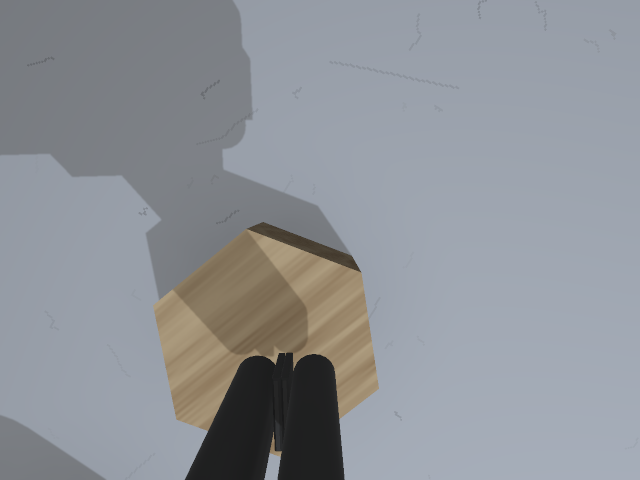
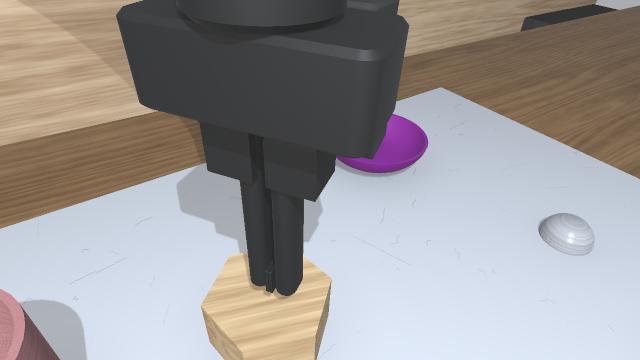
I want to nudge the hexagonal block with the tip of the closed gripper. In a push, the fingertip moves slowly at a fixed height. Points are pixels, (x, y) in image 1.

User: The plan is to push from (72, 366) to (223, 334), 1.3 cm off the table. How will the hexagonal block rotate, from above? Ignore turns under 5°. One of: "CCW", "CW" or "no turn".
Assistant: no turn
